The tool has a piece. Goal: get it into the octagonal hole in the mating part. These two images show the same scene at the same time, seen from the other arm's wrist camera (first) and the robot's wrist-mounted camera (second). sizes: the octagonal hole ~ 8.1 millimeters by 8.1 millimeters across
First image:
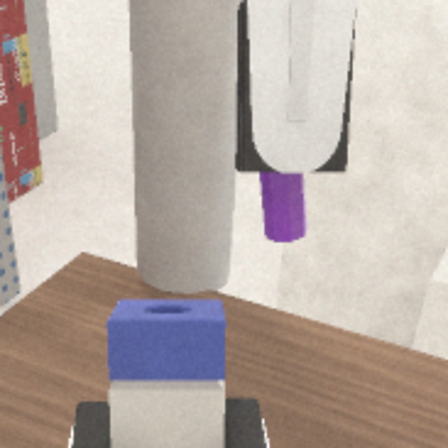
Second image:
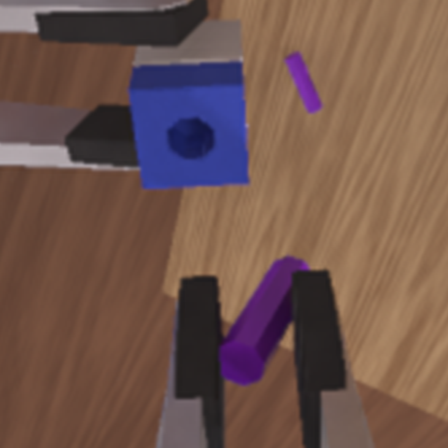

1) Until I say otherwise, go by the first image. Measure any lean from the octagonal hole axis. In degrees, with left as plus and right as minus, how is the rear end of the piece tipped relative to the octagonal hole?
+7°

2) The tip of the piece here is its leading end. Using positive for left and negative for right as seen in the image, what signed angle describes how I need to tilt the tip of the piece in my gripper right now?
7°

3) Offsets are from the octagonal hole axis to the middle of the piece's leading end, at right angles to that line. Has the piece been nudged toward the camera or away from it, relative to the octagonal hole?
Away from it

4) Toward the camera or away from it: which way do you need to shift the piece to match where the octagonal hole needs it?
Toward

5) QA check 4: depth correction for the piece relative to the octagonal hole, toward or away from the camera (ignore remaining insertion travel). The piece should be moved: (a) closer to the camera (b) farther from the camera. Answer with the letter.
a

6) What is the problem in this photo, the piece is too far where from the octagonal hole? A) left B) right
B

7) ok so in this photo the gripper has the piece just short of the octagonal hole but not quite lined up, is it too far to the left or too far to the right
too far to the right

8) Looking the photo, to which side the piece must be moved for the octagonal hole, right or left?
Left

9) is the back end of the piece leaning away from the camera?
no
